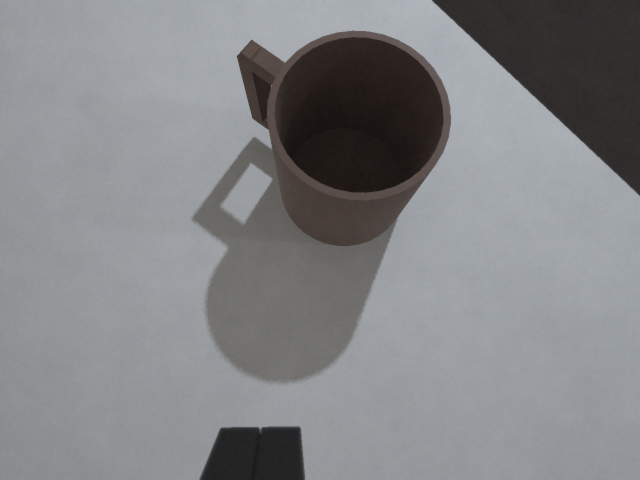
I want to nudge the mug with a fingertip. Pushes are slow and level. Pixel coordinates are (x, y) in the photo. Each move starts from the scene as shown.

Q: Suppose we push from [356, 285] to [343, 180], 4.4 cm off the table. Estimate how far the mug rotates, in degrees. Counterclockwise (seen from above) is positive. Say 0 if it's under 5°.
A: 0

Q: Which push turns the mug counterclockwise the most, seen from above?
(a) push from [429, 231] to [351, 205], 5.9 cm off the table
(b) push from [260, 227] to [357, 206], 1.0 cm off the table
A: (b)
